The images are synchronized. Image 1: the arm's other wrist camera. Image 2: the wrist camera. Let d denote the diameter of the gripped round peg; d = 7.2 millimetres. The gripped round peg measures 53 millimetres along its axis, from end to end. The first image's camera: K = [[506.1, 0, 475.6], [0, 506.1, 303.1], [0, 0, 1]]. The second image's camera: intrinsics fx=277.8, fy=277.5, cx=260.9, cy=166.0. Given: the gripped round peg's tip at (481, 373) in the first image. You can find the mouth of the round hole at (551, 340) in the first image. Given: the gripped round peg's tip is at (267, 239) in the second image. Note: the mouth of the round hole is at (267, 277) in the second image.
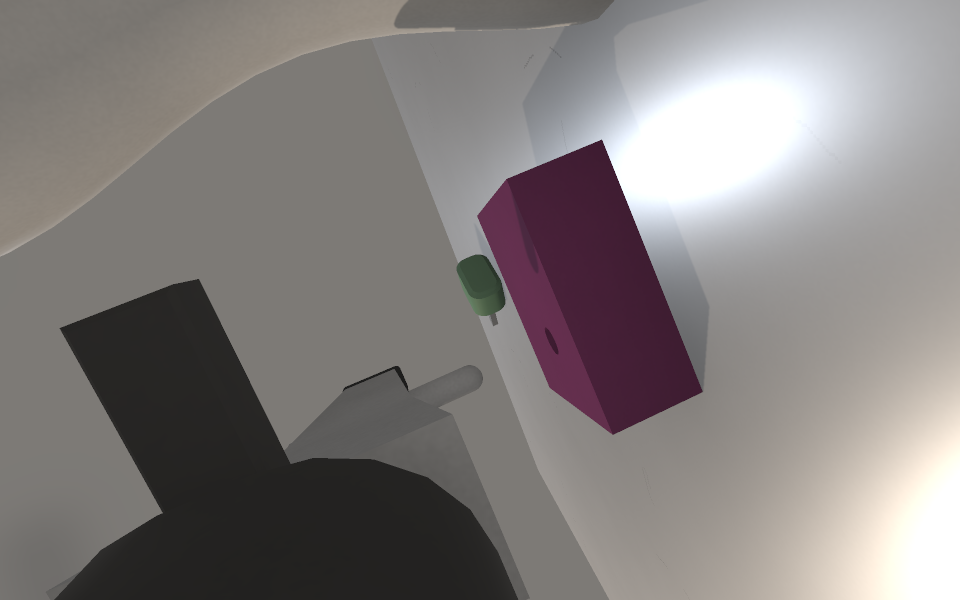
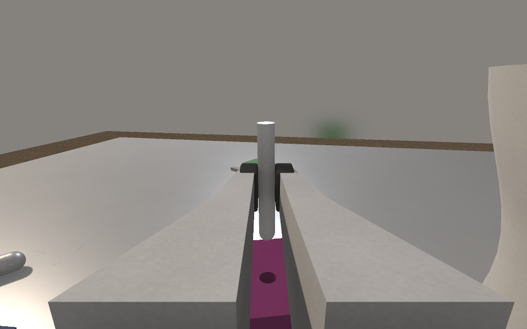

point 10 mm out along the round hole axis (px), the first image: (518, 355)
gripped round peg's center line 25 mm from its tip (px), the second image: (266, 188)
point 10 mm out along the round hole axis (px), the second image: (267, 259)
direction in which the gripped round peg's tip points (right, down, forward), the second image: [0.02, 0.96, 0.29]
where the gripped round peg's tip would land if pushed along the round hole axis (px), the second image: (267, 277)
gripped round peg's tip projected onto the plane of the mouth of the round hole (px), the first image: (551, 341)
